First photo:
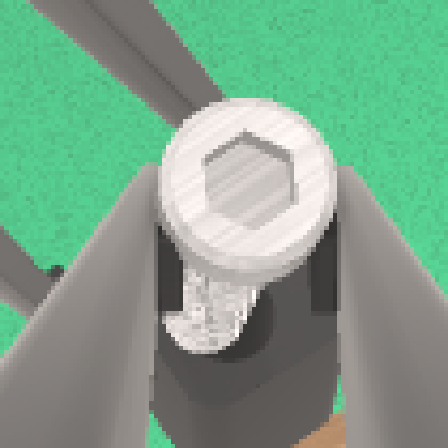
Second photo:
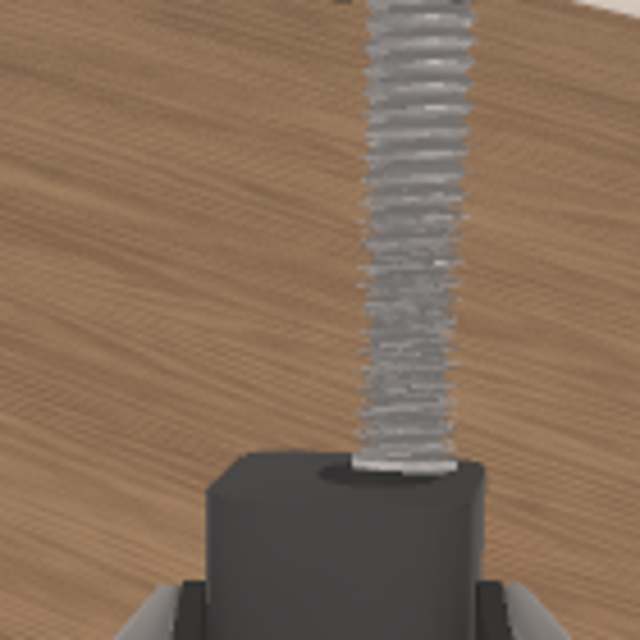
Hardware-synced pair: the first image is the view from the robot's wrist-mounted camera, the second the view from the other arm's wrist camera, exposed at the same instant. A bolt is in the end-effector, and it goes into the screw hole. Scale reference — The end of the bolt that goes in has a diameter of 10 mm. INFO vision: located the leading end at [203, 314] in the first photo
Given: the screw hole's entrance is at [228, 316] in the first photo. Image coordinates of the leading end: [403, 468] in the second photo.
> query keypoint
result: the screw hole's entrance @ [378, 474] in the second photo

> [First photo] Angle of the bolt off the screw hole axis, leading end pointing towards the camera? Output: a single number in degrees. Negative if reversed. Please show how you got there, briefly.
If it were straight, the bolt would be seen about 17° from end-on
It's seen about 11° from end-on
Its rear end leans 17 - 11 = 6° closer to the camera, so its leading end points farther from the camera
=> -6

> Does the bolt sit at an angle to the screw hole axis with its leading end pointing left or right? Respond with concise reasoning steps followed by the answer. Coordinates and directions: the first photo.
Leading end at [203, 314]
50 mm back along its center line: [237, 217]
If it were straight, that would be at [194, 159]
The difference has a component of 40.3 px right
At about 10.68 px/mm, that's 40.3 / 10.68 = 3.8 mm
Its rear end leans asin(3.8 / 50) = 4° that way, so its leading end points left
=> left

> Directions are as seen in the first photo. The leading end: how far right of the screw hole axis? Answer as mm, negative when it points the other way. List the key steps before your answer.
Leading end at [203, 314], screw hole at [228, 316]
Gap along the axis ≈ 1.0 mm
Pushed straight in, it lands at [203, 316]
Its miss has a component of 25.0 px left
Scale that way ≈ 8.27 px/mm
Offset = 25.0 / 8.27 = 3.0 mm
=> -3.0

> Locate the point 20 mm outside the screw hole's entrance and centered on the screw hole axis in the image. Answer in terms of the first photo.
[228, 264]

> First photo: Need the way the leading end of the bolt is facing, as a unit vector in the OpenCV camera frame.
[-0.10, 0.24, 0.97]

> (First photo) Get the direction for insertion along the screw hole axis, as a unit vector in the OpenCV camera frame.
[-0.02, 0.35, 0.94]

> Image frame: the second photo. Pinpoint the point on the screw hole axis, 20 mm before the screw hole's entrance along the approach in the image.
[383, 252]

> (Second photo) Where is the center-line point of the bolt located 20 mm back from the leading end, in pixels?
[412, 243]

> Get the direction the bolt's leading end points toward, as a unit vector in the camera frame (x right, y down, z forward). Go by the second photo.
[-0.03, 0.99, 0.16]

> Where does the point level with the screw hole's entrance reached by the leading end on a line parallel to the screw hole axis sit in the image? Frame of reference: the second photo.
[403, 479]
